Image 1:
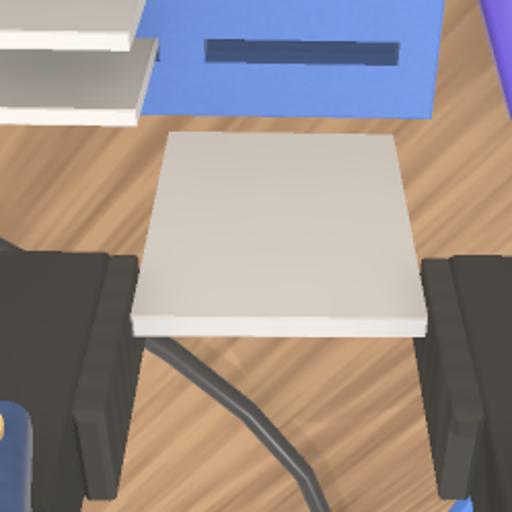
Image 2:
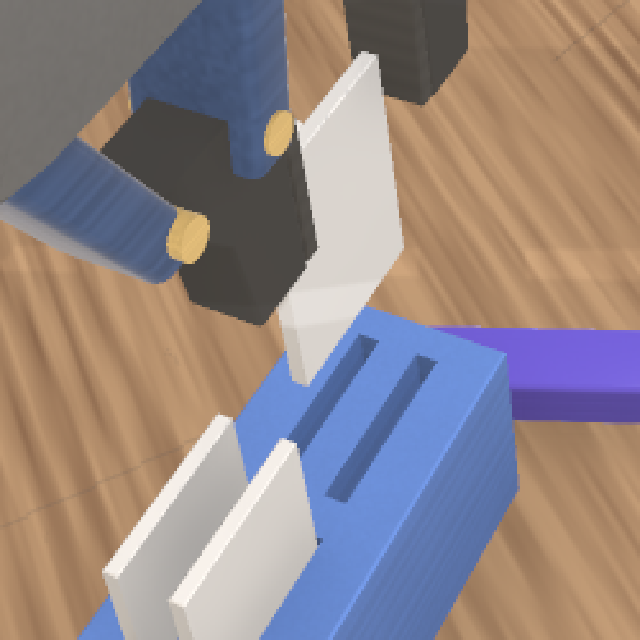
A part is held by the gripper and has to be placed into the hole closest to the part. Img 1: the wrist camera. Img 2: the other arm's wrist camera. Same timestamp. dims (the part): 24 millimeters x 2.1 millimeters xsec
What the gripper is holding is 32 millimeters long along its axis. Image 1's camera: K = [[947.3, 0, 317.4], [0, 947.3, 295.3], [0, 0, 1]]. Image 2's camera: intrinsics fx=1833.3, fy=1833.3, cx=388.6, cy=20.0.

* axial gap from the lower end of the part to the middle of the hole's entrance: 24.3 mm
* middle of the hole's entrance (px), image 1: (301,52)

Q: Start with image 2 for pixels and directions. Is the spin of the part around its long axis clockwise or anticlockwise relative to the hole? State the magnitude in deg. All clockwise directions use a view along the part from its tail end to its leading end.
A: 0.0°
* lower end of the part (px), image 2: (350,313)
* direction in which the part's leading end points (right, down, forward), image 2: [0.10, 0.77, 0.63]
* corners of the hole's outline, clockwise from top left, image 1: (203,38), (399,42), (397,65), (204,62)

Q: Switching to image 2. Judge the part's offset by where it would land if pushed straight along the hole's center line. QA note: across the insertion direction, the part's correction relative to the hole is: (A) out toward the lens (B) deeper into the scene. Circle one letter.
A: B

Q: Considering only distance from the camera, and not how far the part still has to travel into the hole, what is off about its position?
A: It is too close to the camera
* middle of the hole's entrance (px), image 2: (382,426)
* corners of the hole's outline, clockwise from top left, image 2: (416,354), (437,361), (345,503), (323,495)
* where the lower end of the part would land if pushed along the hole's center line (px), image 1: (282,50)
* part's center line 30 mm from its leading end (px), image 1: (280,313)
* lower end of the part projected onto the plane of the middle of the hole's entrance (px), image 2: (371,440)
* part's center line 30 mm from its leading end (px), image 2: (319,130)
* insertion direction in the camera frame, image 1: [-0.03, -0.61, 0.79]
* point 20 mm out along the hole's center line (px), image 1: (304,124)
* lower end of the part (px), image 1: (281,140)

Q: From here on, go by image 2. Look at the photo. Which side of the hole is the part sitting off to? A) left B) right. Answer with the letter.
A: A

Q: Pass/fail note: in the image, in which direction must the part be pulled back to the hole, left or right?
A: Right

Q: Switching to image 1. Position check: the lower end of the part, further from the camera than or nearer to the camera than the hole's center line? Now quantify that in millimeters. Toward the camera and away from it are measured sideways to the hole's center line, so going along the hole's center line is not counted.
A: nearer, 0.2 mm

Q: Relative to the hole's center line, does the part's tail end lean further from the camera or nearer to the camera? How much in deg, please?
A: 0.0°
